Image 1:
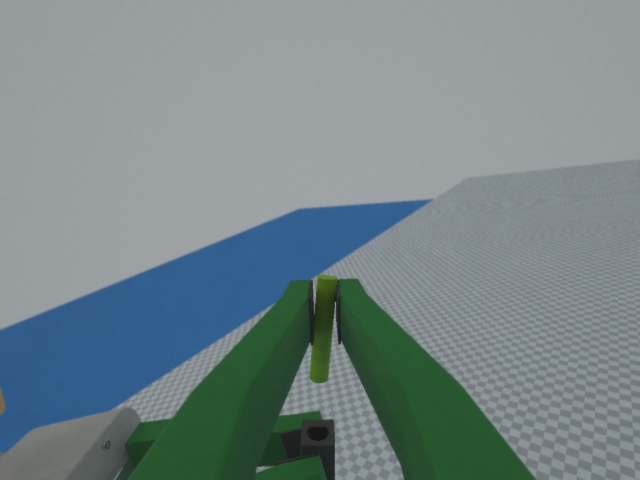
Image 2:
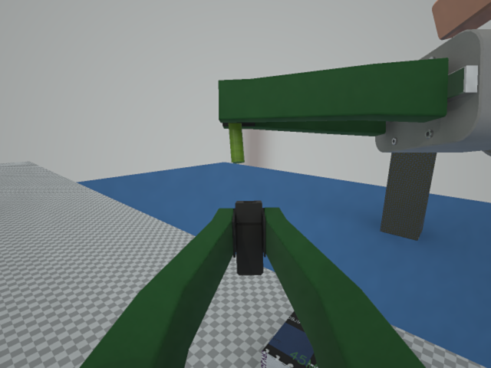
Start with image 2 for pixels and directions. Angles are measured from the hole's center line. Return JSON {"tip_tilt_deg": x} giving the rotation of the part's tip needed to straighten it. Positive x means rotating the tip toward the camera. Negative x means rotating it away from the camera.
{"tip_tilt_deg": -5}
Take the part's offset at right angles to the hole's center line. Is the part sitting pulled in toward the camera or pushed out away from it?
Pushed out away from the camera, 0.7 mm.
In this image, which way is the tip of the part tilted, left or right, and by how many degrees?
Right, 4 degrees
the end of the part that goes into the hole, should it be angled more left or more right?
left
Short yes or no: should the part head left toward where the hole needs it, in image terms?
No
